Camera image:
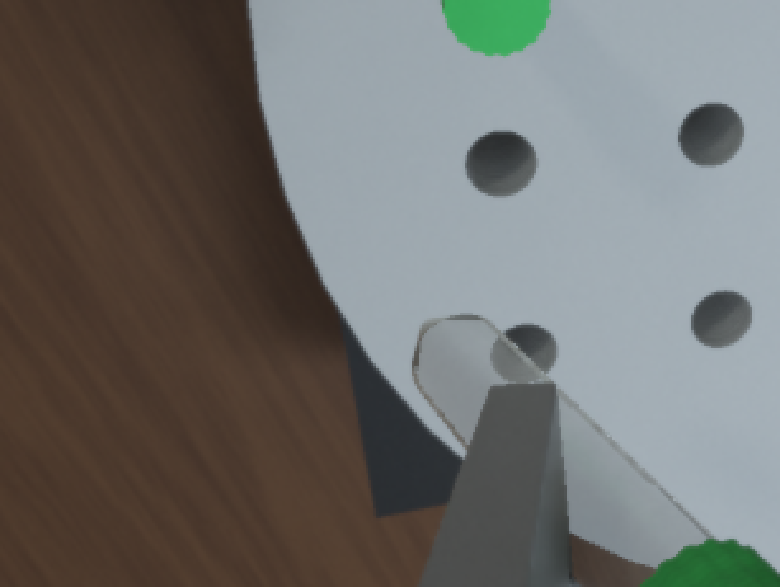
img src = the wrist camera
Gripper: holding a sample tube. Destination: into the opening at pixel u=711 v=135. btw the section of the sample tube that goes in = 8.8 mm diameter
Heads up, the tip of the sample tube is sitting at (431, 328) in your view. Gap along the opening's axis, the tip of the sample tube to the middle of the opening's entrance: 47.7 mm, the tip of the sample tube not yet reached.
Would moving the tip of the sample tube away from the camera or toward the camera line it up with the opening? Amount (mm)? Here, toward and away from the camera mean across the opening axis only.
13.2 mm away

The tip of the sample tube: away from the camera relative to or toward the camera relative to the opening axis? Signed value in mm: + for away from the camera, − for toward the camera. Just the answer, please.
-13.2

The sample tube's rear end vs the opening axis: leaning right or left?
Right
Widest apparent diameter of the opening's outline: 68 px
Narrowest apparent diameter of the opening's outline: 61 px
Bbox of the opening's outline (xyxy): [678, 102, 744, 166]
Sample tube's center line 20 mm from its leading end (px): (508, 414)
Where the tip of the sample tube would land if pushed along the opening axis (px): (419, 161)
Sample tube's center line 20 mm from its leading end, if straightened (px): (439, 444)
